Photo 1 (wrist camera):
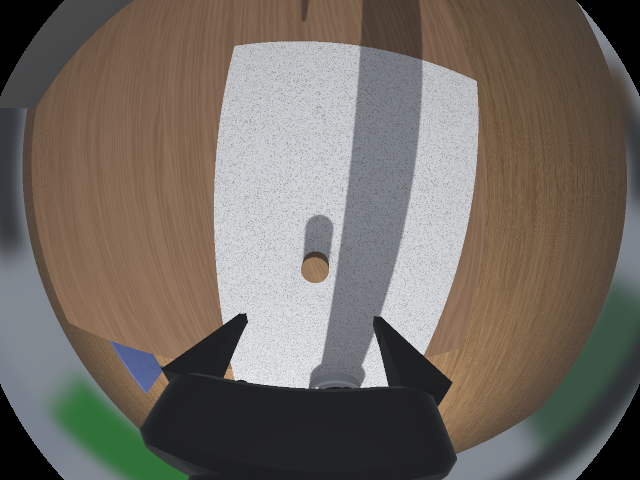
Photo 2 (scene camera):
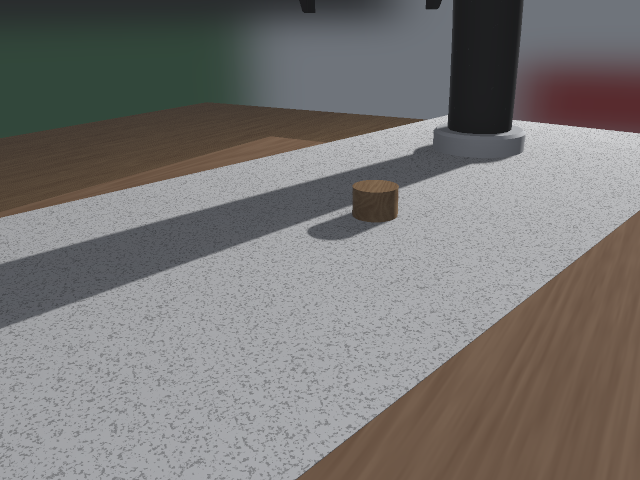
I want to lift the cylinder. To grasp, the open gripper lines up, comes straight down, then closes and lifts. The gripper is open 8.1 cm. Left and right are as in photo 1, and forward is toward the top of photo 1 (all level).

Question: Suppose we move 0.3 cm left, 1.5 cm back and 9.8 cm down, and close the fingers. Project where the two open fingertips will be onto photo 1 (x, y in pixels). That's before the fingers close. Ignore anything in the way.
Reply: (275, 275) and (350, 276)

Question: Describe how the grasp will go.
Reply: The fingers miss it, and close on air.

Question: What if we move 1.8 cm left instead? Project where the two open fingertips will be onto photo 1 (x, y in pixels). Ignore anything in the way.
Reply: (222, 314) and (344, 321)

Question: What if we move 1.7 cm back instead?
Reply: (251, 336) and (370, 340)

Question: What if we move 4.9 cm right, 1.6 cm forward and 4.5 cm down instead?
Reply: (323, 270) and (421, 269)

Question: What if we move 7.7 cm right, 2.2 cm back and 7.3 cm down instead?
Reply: (352, 294) and (428, 290)

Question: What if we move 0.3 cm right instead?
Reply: (251, 318) and (378, 320)

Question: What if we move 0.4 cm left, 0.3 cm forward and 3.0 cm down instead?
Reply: (254, 292) and (361, 294)

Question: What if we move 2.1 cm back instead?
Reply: (252, 341) and (369, 344)
